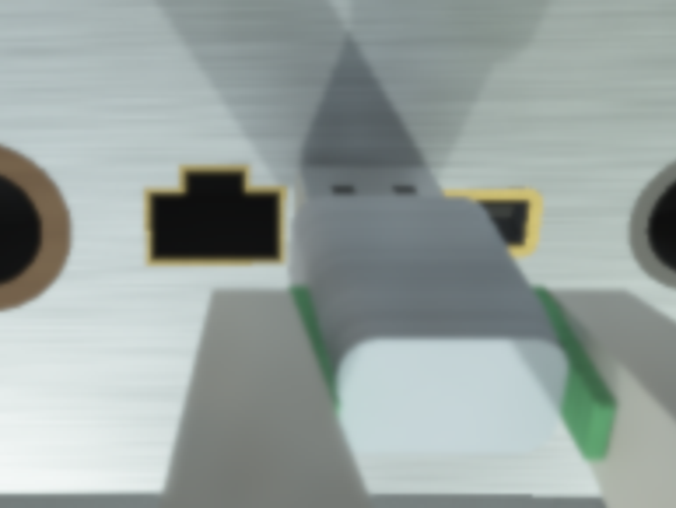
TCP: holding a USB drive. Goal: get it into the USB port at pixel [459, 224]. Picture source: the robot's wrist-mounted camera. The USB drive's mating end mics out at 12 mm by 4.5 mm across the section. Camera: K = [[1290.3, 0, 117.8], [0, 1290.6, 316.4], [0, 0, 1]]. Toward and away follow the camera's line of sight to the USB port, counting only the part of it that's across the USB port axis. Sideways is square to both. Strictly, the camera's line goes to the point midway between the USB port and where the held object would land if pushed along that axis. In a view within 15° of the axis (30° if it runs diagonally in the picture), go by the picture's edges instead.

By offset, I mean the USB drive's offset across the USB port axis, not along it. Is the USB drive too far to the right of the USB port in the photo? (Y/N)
N
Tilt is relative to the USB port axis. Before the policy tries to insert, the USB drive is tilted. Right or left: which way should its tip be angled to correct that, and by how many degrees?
Right, 4 degrees
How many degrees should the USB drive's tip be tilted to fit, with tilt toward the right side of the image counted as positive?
4°
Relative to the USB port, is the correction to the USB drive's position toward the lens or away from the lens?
Away from the lens
